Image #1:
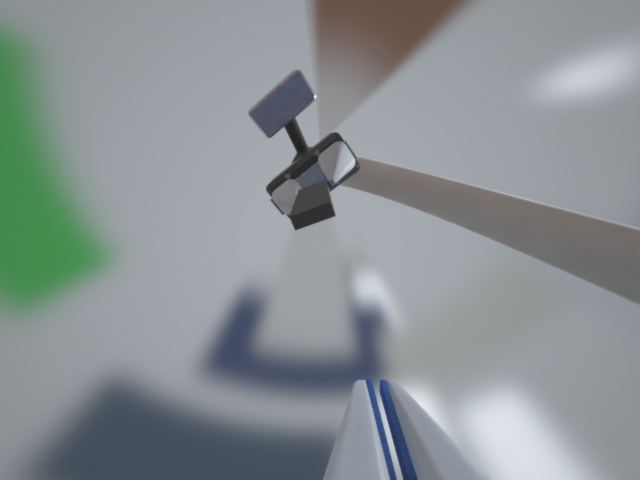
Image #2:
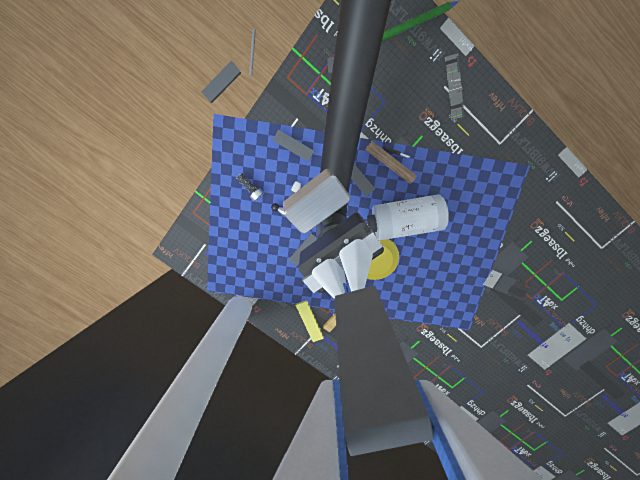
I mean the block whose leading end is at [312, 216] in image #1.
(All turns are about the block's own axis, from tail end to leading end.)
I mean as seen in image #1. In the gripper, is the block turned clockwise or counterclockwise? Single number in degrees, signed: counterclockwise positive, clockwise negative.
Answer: -16.7

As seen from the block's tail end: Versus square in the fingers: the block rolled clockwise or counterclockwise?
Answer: counterclockwise

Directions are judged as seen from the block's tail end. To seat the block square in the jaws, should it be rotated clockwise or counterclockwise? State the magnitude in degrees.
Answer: 16.7° clockwise
